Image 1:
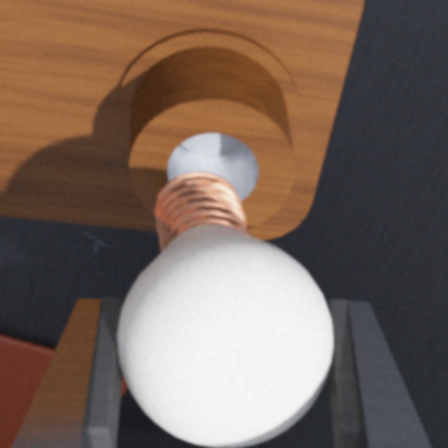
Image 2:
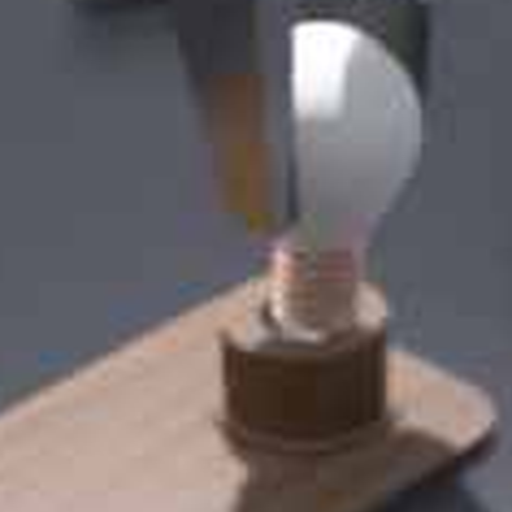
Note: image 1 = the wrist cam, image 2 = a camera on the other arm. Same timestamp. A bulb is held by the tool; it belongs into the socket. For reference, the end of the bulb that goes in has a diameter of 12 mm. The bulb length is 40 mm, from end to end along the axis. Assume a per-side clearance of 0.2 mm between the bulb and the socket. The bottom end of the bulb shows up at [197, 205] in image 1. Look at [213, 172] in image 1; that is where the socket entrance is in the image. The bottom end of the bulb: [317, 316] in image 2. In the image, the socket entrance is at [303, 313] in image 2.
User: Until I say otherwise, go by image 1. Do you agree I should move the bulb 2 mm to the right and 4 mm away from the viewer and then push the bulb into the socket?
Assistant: Not yet. That move goes the wrong way. Swing the bulb's back end 6 degrees to the left, pivoting on its leading end. Move the bulb 2 mm to the right and 4 mm toward the viewer. Then slide it straight in.
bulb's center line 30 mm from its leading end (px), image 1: [230, 359]
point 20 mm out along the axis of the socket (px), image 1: [219, 270]
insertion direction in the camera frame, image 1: [-0.13, -0.75, 0.64]
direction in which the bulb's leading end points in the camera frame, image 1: [-0.23, -0.73, 0.64]
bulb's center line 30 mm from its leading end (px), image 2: [321, 104]
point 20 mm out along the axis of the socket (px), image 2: [300, 182]
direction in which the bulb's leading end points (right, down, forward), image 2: [0.01, 0.86, 0.50]
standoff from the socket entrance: 2 mm
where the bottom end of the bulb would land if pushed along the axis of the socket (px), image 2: [317, 330]
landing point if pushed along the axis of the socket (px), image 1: [197, 195]
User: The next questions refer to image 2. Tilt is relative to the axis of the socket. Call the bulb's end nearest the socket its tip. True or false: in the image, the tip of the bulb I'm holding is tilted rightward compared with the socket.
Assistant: False
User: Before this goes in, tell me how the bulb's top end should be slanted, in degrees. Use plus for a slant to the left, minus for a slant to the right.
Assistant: +2°
